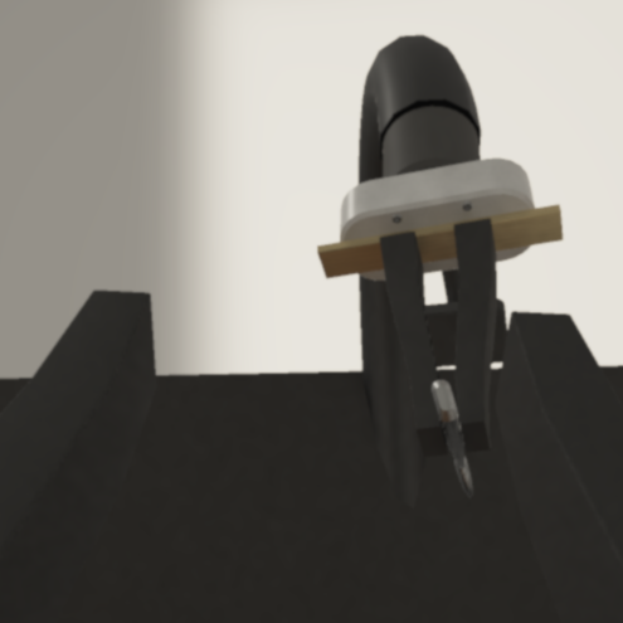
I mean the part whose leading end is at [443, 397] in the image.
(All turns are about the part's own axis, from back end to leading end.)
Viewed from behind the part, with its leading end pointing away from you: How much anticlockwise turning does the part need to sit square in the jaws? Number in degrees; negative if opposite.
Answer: 8.9
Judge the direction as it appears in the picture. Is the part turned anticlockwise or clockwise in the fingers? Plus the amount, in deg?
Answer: anticlockwise, 8.9°
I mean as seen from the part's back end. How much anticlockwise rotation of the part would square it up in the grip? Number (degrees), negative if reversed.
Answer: 8.9
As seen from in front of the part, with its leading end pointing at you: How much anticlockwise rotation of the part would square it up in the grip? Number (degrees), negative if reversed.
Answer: -8.9
